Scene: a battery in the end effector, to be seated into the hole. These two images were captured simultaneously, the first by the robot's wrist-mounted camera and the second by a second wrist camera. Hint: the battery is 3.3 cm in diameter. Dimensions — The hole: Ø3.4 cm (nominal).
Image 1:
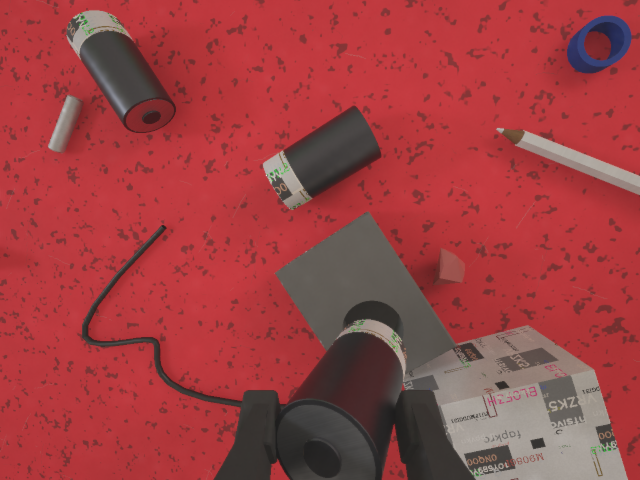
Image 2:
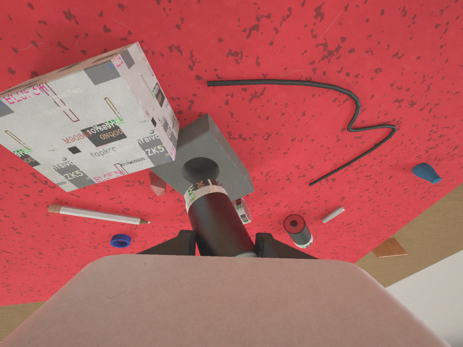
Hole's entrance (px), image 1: (372, 330)
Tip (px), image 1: (370, 353)
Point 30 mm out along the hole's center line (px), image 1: (375, 355)
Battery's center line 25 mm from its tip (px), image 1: (356, 383)
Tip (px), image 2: (204, 194)
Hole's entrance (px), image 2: (201, 171)
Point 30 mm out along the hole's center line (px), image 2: (201, 197)
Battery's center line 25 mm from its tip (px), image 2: (214, 219)
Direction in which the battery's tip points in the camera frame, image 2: [-0.39, -0.62, 0.68]
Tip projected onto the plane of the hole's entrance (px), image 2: (203, 171)
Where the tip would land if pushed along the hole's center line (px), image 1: (368, 330)
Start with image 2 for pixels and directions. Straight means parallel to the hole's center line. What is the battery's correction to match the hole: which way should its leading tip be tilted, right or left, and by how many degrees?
Right, 15 degrees
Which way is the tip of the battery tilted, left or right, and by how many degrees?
Left, 15 degrees
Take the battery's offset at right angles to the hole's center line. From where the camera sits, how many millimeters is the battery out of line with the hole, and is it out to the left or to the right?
2.0 mm, to the right
